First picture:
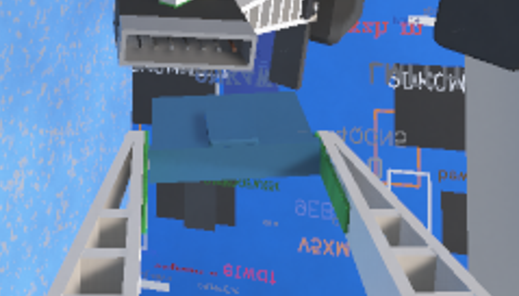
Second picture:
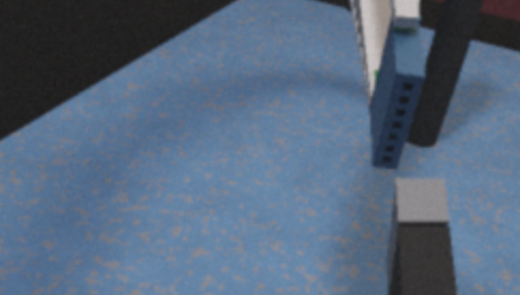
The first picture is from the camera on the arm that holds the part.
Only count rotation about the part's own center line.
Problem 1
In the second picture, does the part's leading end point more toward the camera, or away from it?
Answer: Toward
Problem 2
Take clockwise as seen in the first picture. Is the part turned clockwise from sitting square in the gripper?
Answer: No
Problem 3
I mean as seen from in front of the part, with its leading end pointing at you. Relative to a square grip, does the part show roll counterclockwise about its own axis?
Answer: No
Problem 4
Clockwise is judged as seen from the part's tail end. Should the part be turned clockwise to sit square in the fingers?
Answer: Yes
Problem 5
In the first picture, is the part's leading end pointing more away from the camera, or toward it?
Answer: Away
